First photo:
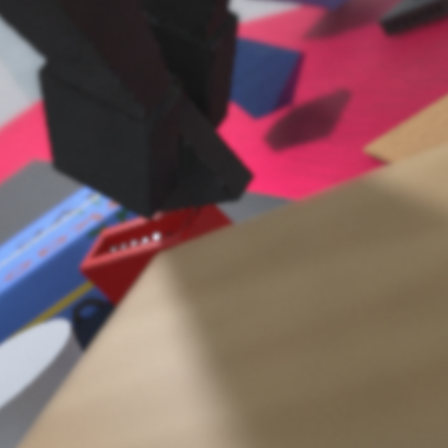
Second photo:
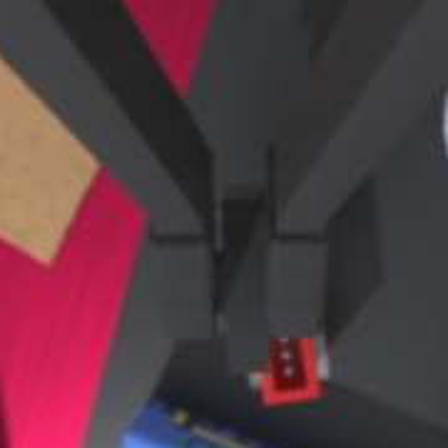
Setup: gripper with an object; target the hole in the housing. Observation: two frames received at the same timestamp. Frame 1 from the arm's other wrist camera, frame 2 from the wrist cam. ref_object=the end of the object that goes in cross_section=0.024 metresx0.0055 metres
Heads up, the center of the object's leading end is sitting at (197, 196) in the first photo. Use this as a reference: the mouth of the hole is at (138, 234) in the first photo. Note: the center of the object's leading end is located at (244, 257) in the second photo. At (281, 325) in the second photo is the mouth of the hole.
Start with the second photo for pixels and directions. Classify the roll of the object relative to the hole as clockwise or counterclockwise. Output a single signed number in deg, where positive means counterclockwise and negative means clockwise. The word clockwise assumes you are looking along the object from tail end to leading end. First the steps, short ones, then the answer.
Across its leading end, its midline runs from (227, 258) to (262, 257)
Matched to the hole, that would run from (227, 260) to (261, 255)
So it's rolled about 7° clockwise
So: -7

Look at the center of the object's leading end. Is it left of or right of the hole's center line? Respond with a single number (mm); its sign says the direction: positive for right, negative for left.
-4.7

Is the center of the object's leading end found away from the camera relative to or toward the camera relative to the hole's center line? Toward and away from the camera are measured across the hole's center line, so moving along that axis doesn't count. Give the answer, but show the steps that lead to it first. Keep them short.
The second photo: leading end at (244, 257), hole at (281, 325)
The first photo: leading end at (197, 196), hole at (138, 234)
Let g be the gap along the axis, d the offset away from the second photo's camera, and s the offset to the right in the second photo
s ≈ -4.7 mm
In the second photo it looks -11.6 mm out along the axis: 0.34 g + 0.94 d + 0.04 s = -11.6
In the first photo it looks -2.3 mm out along the axis: 0.94 g + 0.3 d - 0.18 s = -2.3
Solving: g = 0.6 mm, d = -12.4 mm
So: toward

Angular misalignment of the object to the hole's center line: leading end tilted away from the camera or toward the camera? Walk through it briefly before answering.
If it were straight, the object would be seen about 16° from end-on
It's seen about 14° from end-on
Its tail end leans 16 - 14 = 2° toward the camera, so its leading end points away from the camera
So: away
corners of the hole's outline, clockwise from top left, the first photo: (104, 235), (194, 206), (178, 233), (88, 260)
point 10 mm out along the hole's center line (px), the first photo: (95, 192)
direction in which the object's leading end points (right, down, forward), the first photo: [0.64, 0.61, 0.46]
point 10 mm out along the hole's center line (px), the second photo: (284, 346)
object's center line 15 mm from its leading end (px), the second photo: (245, 281)
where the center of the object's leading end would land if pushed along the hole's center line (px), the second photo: (244, 256)
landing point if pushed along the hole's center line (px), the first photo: (200, 199)

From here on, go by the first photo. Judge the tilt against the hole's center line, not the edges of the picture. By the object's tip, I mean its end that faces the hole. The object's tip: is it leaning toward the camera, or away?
away

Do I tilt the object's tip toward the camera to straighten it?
Yes.

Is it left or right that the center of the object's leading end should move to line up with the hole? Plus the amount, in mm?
left, 10.6 mm

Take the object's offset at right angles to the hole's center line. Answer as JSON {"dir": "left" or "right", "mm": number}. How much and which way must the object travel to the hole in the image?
{"dir": "left", "mm": 10.6}
